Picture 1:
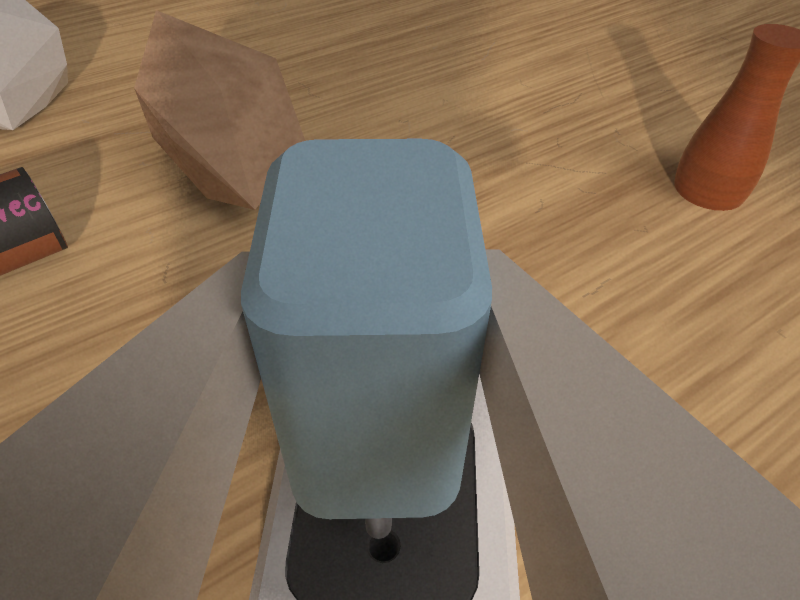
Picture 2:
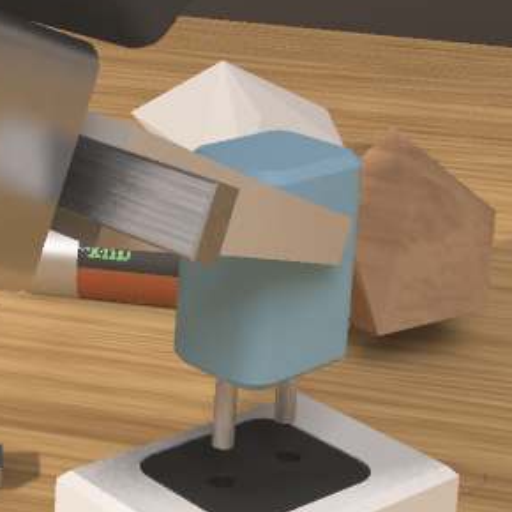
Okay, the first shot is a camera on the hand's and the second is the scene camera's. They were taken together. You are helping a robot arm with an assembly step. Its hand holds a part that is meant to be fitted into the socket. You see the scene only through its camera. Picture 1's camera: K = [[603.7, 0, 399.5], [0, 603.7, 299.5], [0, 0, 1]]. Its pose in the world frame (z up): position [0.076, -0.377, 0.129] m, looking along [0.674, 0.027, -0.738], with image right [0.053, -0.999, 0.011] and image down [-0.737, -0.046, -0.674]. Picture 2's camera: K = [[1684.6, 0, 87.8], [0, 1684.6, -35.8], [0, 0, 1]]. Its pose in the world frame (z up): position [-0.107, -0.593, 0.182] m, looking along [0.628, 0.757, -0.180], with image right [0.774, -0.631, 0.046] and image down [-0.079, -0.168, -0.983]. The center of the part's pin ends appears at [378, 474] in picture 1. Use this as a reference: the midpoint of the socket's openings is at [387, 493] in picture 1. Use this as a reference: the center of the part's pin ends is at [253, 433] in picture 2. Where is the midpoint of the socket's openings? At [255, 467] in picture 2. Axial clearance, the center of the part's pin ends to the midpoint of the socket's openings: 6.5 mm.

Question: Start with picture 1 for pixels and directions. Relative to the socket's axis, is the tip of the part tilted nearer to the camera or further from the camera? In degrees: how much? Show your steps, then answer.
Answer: Tip at [378, 474]
50 mm back along its center line: [370, 272]
If it were straight, that would be at [372, 277]
The difference has a component of 5.5 px further from the camera
At about 6.04 px/mm, that's 5.5 / 6.04 = 0.9 mm
Its upper end leans asin(0.9 / 50) = 1° that way, so its tip points nearer to the camera
Answer: Nearer, 1 degree
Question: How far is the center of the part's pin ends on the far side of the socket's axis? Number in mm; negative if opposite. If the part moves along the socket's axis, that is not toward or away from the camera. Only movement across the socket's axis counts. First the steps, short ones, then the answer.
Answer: Picture 1: tip at [378, 474], socket at [387, 493]
Picture 2: tip at [253, 433], socket at [255, 467]
Let g be the gap along the axis, d the offset away from picture 1's camera, and s the offset to the right in picture 1
s ≈ -1.5 mm
In picture 1 it looks 3.3 mm out along the axis: 0.42 g + 0.91 d + 0.01 s = 3.3
In picture 2 it looks 6.5 mm out along the axis: 0.89 g + 0.35 d - 0.28 s = 6.5
Solving: g = 6.6 mm, d = 0.6 mm
Answer: 0.6
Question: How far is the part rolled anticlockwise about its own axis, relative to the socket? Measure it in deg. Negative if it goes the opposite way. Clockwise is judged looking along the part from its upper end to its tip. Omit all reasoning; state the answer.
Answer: 4
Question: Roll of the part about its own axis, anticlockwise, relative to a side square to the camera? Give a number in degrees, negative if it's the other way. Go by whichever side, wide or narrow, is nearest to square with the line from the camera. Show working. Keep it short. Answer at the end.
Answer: Across its tip, its midline runs from [367, 474] to [390, 474]
Square to the camera, that would run from [367, 475] to [390, 473]
So it's rolled about 2° clockwise
Answer: -2
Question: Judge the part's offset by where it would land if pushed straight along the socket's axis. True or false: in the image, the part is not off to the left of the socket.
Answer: False
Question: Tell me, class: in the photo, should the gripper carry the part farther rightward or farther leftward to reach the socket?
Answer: It should carry it farther rightward.
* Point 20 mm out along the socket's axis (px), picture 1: [386, 439]
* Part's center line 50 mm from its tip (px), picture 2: [272, 195]
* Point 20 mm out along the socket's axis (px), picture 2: [261, 374]
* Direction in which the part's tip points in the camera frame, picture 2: [-0.06, 0.98, 0.16]
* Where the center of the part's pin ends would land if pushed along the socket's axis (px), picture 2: [251, 463]
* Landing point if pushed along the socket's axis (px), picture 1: [379, 490]
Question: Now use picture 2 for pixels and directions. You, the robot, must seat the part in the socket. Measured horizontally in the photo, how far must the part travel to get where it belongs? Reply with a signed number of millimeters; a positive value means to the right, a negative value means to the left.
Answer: +0.8 mm
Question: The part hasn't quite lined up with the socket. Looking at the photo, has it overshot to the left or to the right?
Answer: It has overshot to the left.
